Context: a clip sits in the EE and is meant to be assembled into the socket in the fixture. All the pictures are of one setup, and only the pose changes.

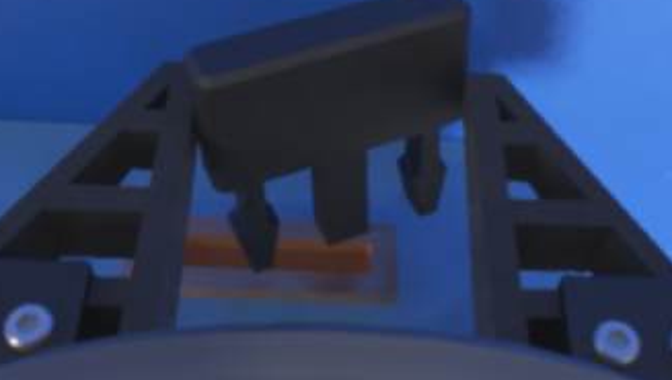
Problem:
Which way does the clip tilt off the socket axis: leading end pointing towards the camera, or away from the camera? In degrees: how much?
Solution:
away, 0.3°

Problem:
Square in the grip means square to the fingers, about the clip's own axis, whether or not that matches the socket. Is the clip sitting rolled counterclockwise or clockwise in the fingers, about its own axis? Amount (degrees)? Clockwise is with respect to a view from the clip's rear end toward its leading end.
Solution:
counterclockwise, 23.4°
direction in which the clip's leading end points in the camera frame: [0.02, 0.76, 0.65]

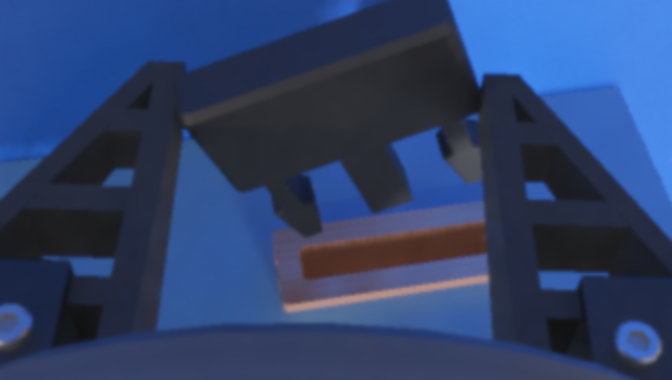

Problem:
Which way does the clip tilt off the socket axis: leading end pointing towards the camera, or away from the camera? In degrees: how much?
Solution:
away, 7.0°

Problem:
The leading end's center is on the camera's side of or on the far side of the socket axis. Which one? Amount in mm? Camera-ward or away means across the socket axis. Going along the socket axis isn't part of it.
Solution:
camera's side, 1 mm

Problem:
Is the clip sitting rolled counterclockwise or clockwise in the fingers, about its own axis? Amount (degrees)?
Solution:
counterclockwise, 12.0°
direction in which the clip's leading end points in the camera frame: [0.29, 0.54, 0.79]

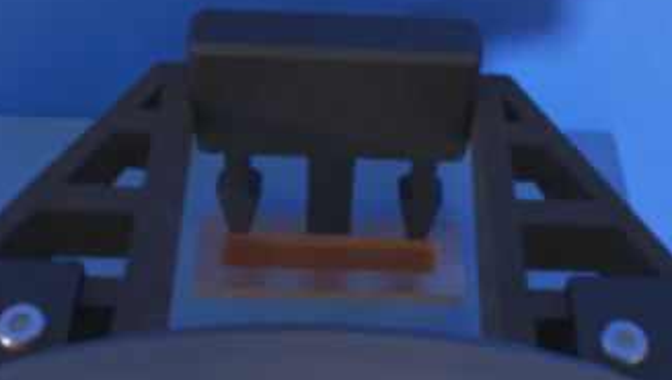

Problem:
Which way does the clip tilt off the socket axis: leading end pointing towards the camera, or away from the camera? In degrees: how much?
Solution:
away, 0.2°

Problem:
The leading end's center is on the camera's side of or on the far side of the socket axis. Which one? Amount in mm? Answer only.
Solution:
0 mm

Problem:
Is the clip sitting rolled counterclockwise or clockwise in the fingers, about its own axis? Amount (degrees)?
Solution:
0.0°
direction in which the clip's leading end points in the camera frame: [-0.05, 0.72, 0.69]

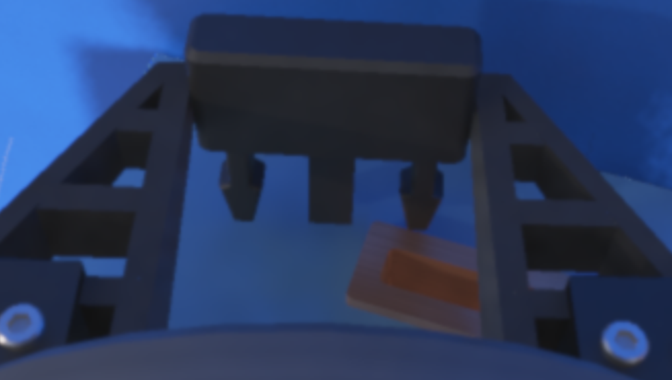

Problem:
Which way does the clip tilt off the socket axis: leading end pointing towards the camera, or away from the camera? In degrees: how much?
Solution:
towards, 0.1°

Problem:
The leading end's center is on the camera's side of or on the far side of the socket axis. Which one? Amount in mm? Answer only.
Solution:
far side, 8 mm

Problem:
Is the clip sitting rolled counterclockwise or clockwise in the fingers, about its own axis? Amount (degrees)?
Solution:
clockwise, 1.8°
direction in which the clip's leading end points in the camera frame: [-0.04, 0.65, 0.76]

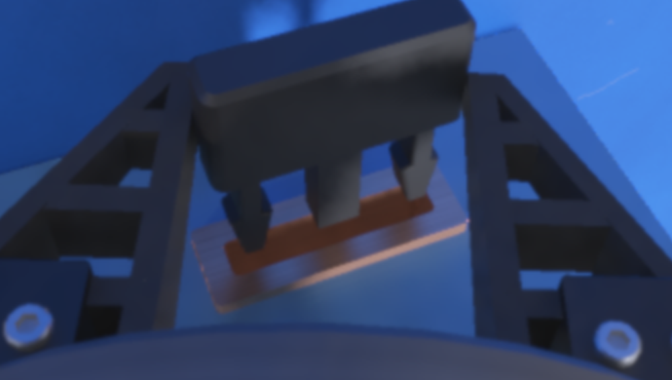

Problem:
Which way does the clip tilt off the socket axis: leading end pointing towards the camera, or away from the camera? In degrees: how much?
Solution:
away, 0.2°

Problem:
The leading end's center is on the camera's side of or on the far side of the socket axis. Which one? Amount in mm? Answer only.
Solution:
0 mm

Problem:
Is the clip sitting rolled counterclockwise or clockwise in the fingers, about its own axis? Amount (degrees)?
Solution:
counterclockwise, 23.2°
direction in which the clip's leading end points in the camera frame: [-0.04, 0.64, 0.77]

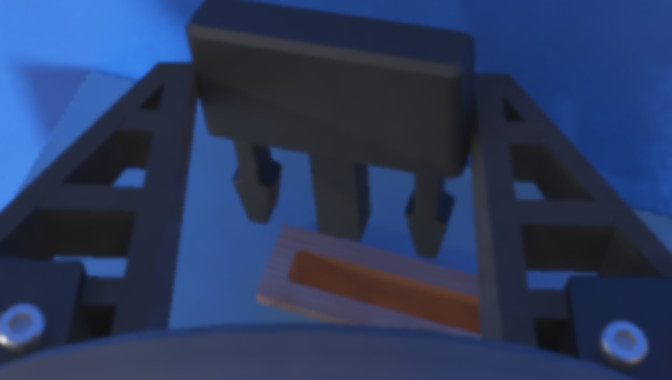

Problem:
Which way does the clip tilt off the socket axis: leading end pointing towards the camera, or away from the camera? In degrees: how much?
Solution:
towards, 8.3°

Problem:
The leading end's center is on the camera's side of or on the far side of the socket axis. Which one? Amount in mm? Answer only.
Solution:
far side, 1 mm

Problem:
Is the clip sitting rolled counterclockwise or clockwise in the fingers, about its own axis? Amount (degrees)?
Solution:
clockwise, 16.7°
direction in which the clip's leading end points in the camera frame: [0.05, 0.74, 0.67]

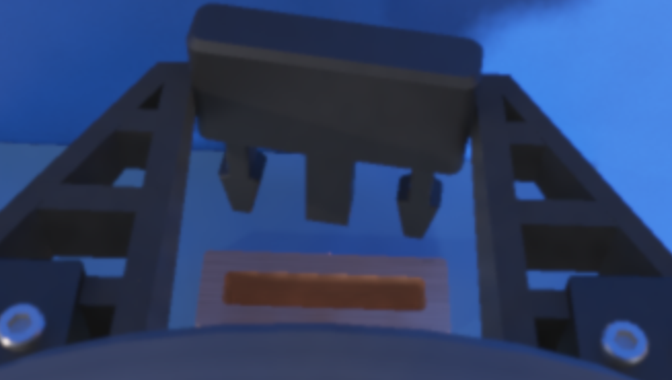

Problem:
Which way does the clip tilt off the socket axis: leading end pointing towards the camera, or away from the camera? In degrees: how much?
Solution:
away, 0.3°

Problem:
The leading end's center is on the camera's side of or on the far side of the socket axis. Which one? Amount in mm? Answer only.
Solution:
far side, 3 mm

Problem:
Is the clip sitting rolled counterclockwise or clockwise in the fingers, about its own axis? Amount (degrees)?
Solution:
clockwise, 8.0°
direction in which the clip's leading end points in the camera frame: [-0.05, 0.65, 0.76]
